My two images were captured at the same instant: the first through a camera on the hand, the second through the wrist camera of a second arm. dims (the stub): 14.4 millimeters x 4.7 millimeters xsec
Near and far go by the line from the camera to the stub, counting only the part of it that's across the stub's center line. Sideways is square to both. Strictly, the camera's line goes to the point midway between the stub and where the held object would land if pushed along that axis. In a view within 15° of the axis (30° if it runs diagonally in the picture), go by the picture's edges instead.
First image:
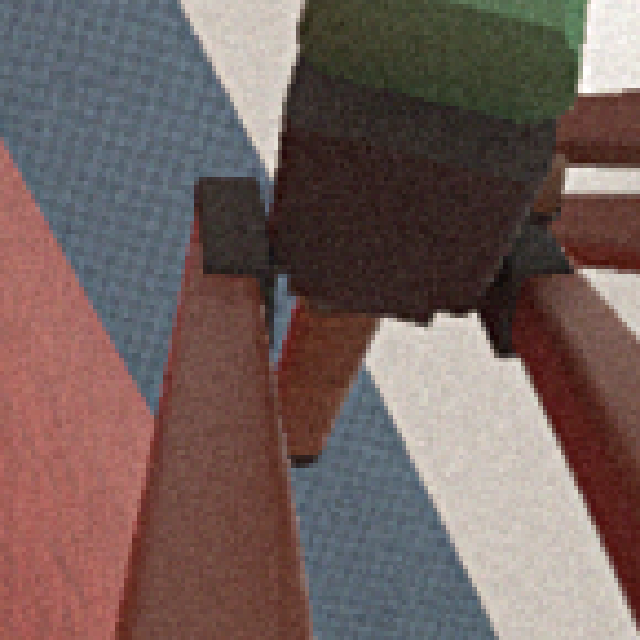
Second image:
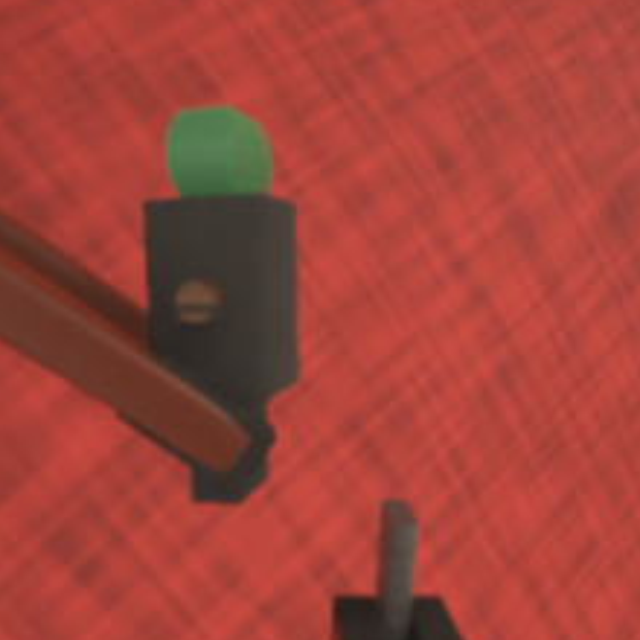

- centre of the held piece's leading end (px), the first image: [365, 280]
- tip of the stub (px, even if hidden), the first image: [415, 96]
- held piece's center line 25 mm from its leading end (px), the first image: [394, 187]
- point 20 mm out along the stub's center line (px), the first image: [445, 8]
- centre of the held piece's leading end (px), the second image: [232, 489]
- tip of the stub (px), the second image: [399, 511]
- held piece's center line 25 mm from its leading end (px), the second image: [227, 346]
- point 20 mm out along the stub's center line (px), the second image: [406, 392]
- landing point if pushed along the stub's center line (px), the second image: [232, 492]
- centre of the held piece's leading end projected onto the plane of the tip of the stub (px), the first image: [364, 282]

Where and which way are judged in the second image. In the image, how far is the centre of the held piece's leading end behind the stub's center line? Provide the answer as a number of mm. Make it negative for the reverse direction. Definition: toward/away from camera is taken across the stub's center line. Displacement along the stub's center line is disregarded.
6.8

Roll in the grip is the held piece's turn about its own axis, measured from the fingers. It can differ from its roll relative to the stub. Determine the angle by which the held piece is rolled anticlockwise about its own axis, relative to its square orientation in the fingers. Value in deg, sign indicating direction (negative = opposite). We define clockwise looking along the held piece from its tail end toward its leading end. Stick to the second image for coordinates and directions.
-16

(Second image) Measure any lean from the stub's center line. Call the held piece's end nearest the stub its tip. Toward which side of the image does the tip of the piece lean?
Right

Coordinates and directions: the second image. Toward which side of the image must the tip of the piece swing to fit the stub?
Left

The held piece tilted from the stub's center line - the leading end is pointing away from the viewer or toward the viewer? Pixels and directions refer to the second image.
toward

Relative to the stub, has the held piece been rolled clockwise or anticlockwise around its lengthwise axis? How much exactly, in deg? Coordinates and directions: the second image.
16° clockwise

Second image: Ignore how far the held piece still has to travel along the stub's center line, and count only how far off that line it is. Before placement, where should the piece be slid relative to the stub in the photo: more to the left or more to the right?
It should be slid more to the right.

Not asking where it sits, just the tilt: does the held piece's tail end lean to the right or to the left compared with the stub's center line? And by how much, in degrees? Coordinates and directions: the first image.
1° left
